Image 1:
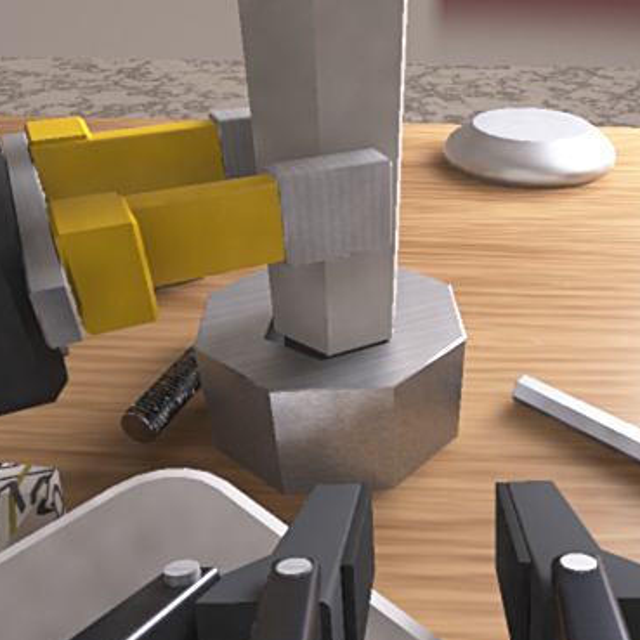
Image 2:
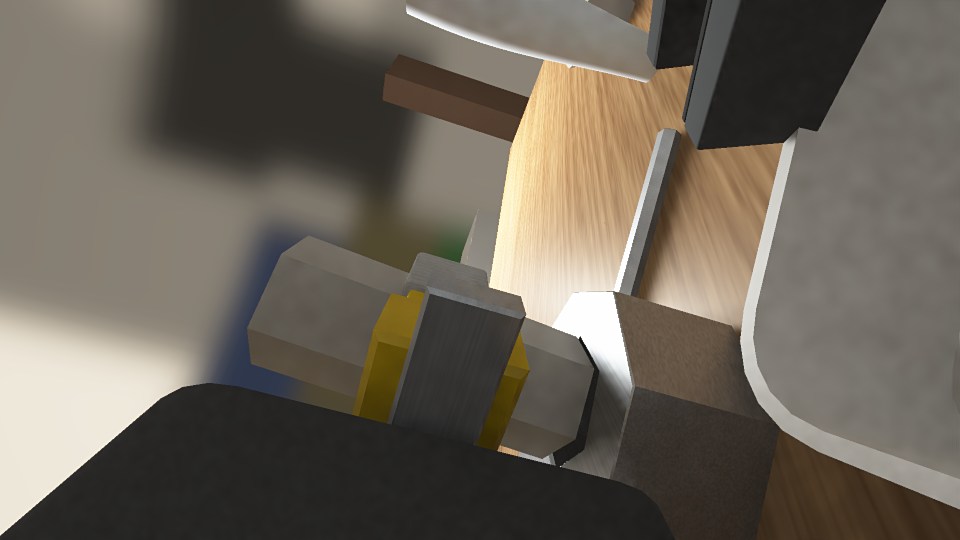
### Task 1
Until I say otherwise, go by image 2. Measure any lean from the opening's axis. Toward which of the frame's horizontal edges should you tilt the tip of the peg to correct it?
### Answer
Toward the top edge
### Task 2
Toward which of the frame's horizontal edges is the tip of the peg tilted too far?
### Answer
Toward the bottom edge
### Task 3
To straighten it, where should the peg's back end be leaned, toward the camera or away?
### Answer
It should be leaned away from the camera.
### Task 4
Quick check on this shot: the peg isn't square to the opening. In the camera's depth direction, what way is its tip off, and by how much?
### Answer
Away from the camera, 3.5°
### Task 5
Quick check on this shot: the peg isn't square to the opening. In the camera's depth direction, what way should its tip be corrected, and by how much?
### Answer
Toward the camera, 3.5°
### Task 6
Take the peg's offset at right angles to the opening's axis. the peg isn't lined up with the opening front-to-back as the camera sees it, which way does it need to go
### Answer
forward, toward the camera
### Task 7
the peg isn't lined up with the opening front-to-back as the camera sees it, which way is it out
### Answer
back, away from the camera
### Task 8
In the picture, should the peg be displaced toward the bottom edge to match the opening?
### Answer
Yes
